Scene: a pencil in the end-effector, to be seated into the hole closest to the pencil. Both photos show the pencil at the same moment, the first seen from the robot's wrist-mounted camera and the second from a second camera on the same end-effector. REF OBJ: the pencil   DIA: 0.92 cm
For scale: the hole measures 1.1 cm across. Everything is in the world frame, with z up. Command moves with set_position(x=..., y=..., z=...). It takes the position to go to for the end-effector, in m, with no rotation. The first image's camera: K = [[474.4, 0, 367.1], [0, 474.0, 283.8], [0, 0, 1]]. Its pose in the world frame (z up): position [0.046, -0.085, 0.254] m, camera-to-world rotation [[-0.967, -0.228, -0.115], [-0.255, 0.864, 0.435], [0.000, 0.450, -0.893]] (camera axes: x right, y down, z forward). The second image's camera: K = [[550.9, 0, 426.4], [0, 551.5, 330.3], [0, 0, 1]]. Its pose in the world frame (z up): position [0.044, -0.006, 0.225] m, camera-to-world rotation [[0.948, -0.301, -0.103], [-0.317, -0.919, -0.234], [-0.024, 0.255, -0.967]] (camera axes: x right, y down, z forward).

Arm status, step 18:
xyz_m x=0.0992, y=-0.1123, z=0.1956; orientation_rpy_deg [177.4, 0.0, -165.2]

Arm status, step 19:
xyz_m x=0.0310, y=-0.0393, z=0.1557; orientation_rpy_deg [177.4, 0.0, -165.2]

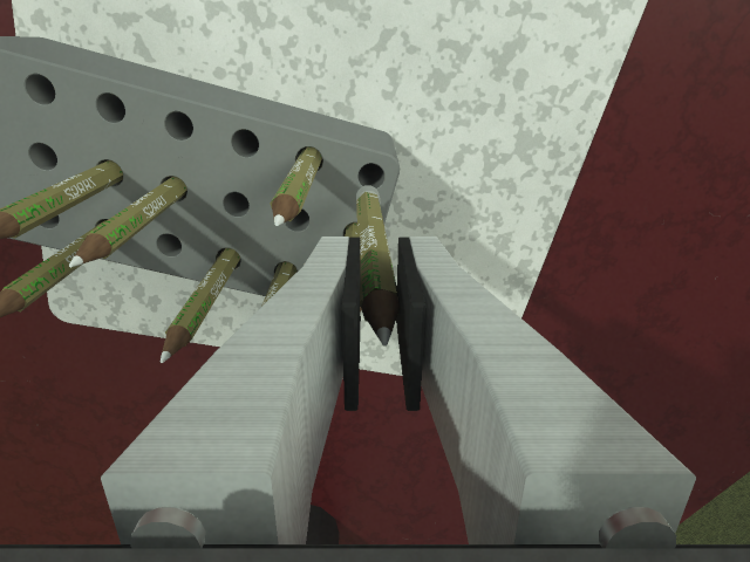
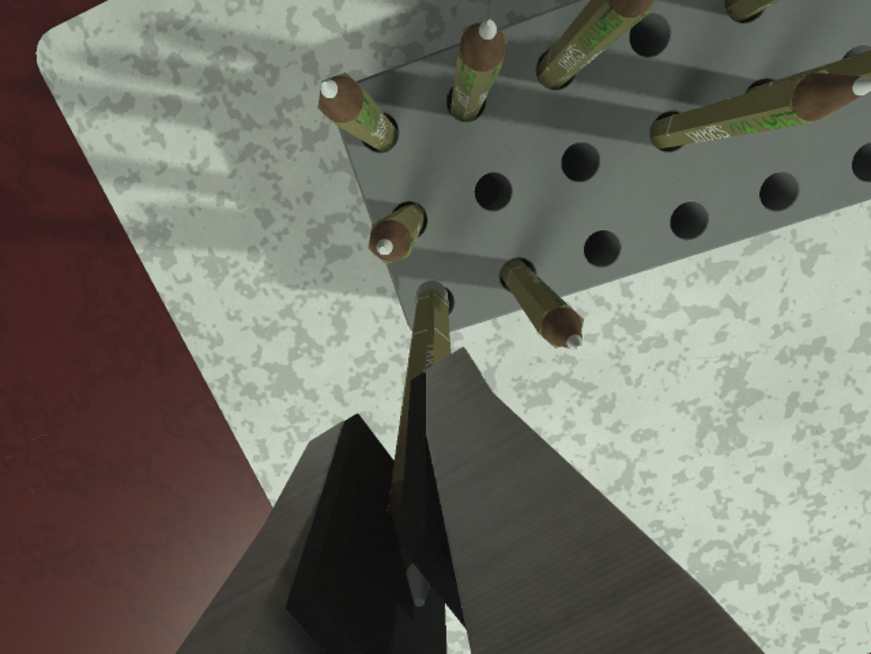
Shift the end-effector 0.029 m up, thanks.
set_position(x=0.0310, y=-0.0393, z=0.1847)
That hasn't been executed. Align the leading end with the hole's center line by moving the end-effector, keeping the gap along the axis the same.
set_position(x=0.0307, y=-0.0441, z=0.1557)
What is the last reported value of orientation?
[177.4, 0.0, -165.2]
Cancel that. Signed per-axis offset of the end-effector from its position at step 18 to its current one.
x=-0.0682, y=0.0730, z=-0.0399
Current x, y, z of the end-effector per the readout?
x=0.0310, y=-0.0393, z=0.1557
